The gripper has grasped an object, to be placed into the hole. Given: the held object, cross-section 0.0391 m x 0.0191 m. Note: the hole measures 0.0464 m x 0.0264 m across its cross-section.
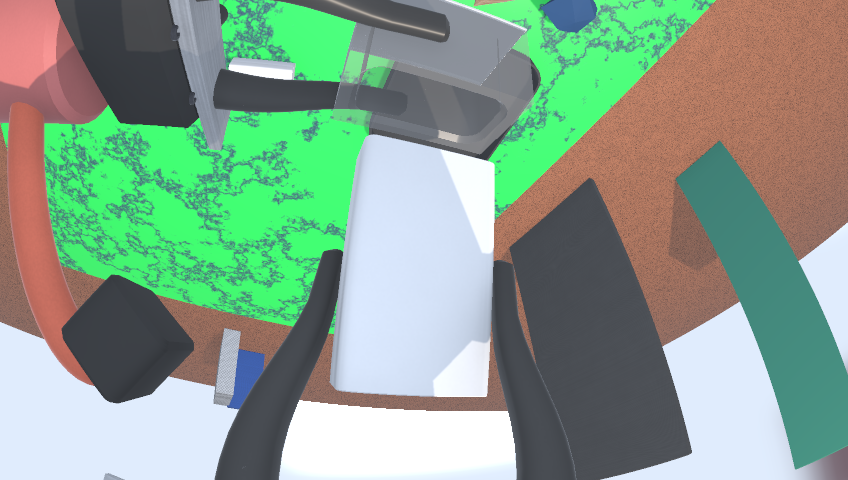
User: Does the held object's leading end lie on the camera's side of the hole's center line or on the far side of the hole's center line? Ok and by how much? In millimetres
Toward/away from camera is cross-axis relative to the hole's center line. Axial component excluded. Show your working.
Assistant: Tip at (424, 161), hole at (426, 109)
Gap along the axis ≈ 21.2 mm
Pushed straight in, it lands at (429, 104)
Its miss has a component of 4.8 px towards the camera
Scale that way ≈ 1.76 px/mm
Offset = 4.8 / 1.76 = 2.7 mm
Answer: camera's side, 2.7 mm

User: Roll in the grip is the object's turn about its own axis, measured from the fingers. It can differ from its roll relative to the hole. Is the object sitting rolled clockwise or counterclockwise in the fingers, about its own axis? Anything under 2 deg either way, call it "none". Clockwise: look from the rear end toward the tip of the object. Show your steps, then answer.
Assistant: Across its tip, its midline runs from (360, 148) to (483, 175)
Square in the fingers, that would run from (360, 158) to (490, 166)
So it's rolled about 20° clockwise
Answer: clockwise

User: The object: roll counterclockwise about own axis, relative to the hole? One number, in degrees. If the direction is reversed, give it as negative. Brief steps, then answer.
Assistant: Across its tip, its midline runs from (360, 148) to (483, 175)
Matched to the hole, that would run from (360, 147) to (483, 175)
So it's rolled about 1° counterclockwise
Answer: 1
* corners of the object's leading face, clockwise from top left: (367, 132), (498, 163), (470, 186), (355, 162)
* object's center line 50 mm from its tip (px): (411, 333)
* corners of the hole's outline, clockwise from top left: (366, 67), (508, 107), (472, 143), (350, 114)
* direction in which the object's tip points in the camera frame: [0.07, -0.95, 0.29]
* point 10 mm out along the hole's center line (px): (424, 134)
